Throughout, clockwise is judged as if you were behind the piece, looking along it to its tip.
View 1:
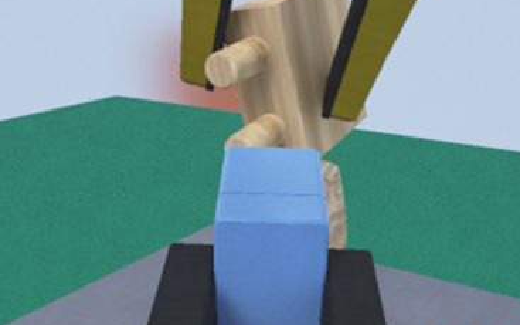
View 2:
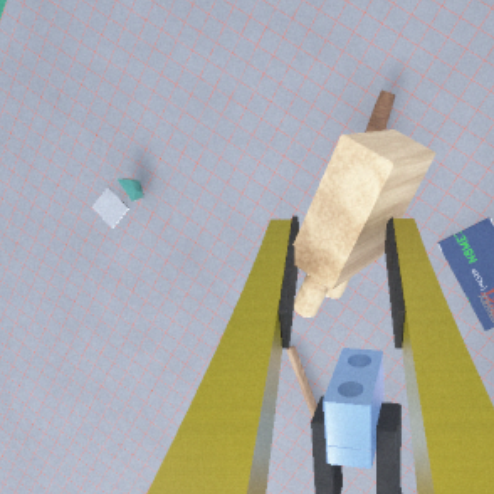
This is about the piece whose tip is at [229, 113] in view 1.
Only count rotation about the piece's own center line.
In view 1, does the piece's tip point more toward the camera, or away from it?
Toward

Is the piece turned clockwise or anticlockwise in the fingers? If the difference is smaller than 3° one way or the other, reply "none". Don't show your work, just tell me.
Clockwise

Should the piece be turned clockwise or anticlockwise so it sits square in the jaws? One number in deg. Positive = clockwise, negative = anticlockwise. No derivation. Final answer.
-28
